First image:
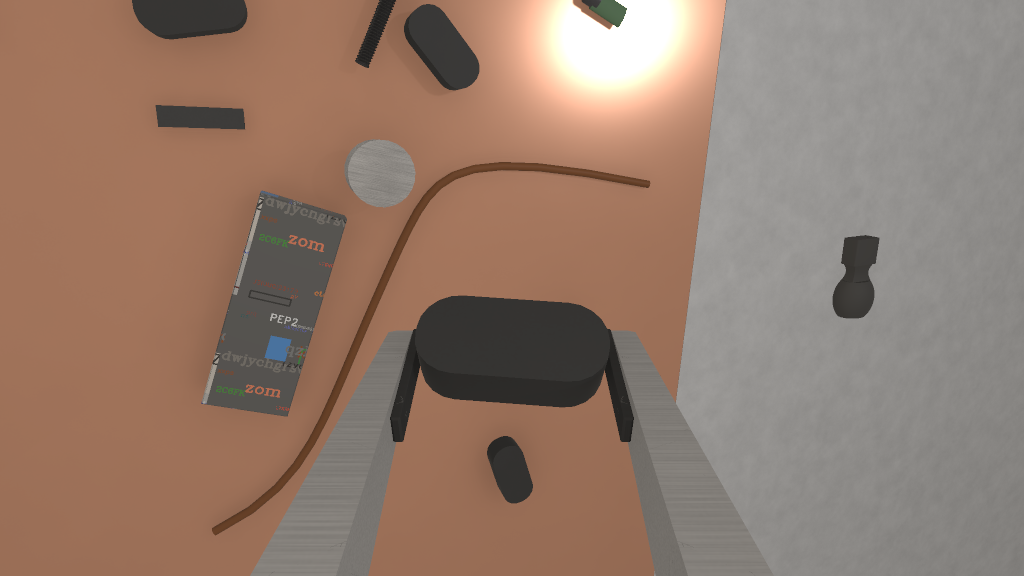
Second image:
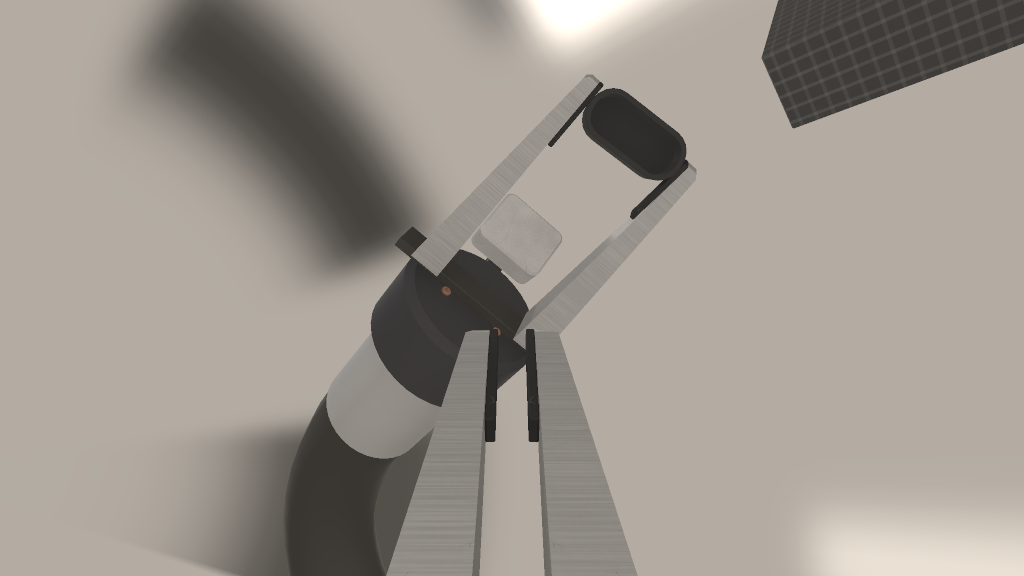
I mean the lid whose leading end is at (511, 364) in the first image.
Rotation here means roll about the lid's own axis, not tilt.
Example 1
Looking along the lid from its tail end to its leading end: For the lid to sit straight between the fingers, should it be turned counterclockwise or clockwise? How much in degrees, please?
4° counterclockwise

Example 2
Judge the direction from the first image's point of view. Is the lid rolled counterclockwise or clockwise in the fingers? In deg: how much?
4° clockwise

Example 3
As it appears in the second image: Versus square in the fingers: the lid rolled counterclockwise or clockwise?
Counterclockwise
